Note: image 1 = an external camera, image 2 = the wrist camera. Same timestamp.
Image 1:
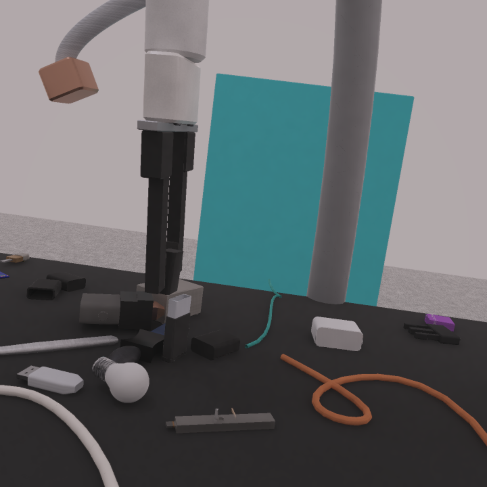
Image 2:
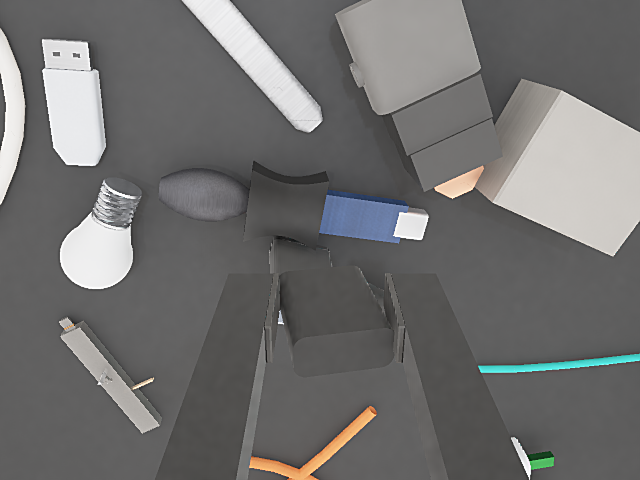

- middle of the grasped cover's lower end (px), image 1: (166, 291)
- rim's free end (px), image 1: (180, 297)
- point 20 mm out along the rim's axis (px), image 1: (183, 273)
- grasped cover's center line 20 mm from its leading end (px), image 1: (170, 266)
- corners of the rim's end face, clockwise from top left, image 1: (168, 299), (183, 293), (191, 296), (176, 301)
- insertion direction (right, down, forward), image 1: [-0.13, 0.98, 0.16]
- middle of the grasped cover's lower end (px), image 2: (319, 285)
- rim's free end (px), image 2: (307, 318)
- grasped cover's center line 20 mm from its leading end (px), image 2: (333, 322)
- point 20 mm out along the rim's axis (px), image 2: (312, 357)
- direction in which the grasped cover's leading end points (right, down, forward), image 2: [-0.19, -0.43, 0.88]
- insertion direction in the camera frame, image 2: [-0.09, -0.42, 0.90]
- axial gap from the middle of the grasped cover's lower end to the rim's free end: 1.9 mm
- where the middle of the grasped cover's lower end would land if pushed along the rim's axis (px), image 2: (319, 282)
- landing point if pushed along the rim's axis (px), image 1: (165, 293)
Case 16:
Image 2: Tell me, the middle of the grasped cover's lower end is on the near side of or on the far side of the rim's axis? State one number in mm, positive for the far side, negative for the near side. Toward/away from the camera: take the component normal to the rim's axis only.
-12.6
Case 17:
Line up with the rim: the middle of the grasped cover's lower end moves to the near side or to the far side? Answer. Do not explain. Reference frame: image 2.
far side
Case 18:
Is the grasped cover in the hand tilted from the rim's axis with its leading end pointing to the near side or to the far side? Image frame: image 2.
near side
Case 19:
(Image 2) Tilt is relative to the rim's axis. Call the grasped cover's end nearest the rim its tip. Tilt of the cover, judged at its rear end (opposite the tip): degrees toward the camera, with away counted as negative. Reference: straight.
-2°
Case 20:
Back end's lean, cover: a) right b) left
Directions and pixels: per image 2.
a
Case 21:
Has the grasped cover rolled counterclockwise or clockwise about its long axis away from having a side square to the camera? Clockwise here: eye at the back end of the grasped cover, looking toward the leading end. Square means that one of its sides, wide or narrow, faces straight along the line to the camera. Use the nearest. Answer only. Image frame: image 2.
clockwise
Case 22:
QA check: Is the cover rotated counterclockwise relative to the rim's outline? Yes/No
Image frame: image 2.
Yes
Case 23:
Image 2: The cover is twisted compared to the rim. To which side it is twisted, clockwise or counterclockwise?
Counterclockwise
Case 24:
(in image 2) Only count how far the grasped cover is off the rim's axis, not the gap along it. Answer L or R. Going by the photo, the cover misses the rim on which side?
R
